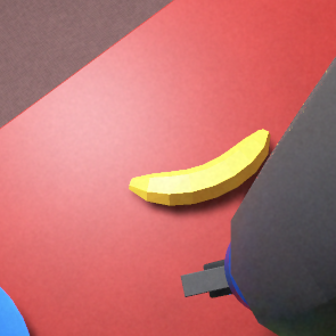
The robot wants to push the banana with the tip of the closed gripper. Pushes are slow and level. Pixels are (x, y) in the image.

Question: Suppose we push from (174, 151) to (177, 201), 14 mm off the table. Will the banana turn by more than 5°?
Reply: Yes.
